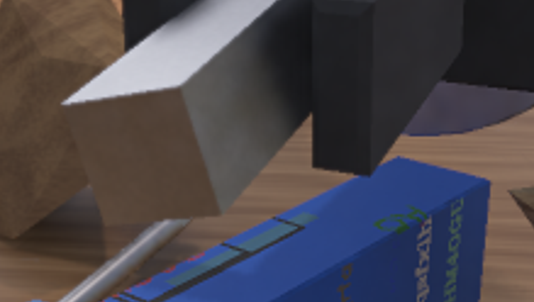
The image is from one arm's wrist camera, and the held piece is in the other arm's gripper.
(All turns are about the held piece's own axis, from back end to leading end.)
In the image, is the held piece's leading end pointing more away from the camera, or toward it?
toward
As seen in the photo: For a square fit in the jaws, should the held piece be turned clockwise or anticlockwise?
clockwise
